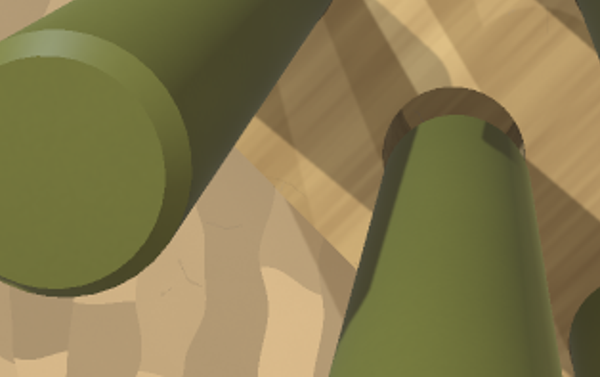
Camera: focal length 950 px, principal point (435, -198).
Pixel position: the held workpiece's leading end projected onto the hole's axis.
(451, 179)
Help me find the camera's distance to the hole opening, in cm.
19.7 cm
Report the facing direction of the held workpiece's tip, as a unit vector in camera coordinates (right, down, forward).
[0.04, 0.04, 1.00]
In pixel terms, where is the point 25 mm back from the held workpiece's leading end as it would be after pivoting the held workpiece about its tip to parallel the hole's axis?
(451, 256)
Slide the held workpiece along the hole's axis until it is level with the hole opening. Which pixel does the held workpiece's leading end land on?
(458, 164)
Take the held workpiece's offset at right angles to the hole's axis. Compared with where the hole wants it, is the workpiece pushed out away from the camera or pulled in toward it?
Pushed out
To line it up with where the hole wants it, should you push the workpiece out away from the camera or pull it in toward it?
Pull in
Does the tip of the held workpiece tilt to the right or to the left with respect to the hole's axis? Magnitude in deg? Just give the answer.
left, 1°
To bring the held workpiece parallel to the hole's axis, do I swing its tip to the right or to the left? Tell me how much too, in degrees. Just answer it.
right, 1°
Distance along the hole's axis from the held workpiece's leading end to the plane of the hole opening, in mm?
10 mm
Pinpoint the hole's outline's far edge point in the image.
(448, 227)
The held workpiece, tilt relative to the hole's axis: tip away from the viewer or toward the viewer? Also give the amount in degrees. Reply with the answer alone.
away, 4°
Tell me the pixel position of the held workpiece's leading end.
(456, 186)
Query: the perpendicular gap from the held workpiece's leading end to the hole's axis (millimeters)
2 mm
